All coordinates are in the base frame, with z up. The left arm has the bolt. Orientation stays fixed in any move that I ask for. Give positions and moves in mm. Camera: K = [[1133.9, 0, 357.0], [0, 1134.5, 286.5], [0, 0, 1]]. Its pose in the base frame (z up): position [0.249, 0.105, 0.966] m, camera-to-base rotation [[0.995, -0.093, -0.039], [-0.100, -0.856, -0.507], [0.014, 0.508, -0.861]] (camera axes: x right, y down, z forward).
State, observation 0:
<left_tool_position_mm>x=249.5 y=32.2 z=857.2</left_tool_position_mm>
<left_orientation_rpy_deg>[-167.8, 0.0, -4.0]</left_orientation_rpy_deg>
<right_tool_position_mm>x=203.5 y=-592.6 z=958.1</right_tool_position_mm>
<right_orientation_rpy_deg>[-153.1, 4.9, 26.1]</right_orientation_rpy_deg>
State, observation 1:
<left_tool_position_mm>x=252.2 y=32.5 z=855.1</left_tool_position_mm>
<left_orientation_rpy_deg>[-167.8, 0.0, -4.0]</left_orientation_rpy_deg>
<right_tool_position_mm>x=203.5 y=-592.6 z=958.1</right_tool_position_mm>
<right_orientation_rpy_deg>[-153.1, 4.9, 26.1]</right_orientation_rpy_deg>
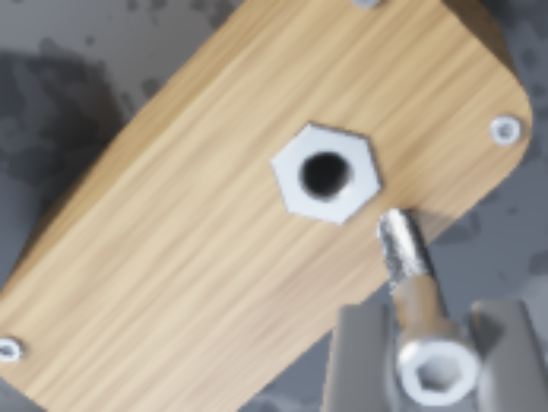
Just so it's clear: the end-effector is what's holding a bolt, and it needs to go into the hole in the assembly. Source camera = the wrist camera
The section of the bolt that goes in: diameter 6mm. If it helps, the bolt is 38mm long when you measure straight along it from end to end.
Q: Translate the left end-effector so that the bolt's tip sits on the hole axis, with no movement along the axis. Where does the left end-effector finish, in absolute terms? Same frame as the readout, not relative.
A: x=243.2 y=40.8 z=855.1

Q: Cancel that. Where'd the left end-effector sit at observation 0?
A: x=249.5 y=32.2 z=857.2

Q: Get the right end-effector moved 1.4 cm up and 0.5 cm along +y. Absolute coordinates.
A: x=203.5 y=-587.6 z=972.1
